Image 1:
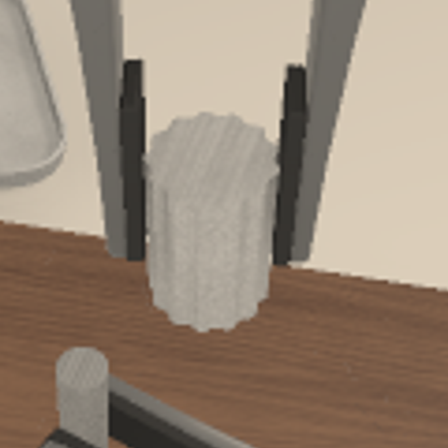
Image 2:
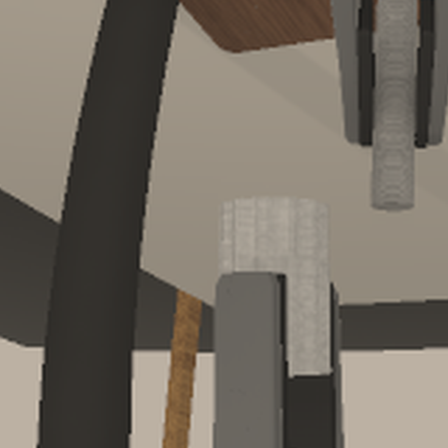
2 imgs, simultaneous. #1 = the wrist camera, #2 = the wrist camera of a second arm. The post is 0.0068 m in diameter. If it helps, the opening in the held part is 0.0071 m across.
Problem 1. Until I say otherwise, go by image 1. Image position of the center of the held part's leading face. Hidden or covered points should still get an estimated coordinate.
[208, 283]
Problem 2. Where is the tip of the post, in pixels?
[82, 368]
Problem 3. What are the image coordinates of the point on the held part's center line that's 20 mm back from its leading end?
[211, 180]
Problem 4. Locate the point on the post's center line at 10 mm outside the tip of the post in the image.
[80, 321]
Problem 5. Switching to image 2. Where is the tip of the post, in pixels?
[392, 206]
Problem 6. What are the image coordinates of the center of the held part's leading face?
[274, 206]
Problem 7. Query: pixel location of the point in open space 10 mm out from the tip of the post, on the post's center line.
[390, 269]
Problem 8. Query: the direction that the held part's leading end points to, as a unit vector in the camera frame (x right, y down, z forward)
[-0.02, -0.97, 0.25]
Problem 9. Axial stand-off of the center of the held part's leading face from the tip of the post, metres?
0.0028 m
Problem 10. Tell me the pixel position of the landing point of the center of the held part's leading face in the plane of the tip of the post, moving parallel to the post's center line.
[275, 186]
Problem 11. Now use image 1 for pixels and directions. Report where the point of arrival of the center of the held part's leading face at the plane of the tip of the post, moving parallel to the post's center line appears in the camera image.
[207, 296]
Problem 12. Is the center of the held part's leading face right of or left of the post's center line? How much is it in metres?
Right, 0.0159 m
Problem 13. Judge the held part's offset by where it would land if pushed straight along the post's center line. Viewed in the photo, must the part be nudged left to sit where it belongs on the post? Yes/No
Yes
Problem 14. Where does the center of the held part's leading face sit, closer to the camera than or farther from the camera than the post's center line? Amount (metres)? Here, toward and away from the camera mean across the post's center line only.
Farther, 0.0127 m
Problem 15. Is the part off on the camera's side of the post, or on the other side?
the other side
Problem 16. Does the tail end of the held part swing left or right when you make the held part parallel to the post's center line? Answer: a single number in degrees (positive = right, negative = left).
3
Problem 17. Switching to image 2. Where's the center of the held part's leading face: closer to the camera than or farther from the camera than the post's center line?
Closer
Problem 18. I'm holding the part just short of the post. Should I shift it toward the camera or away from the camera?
I should shift it away from the camera.
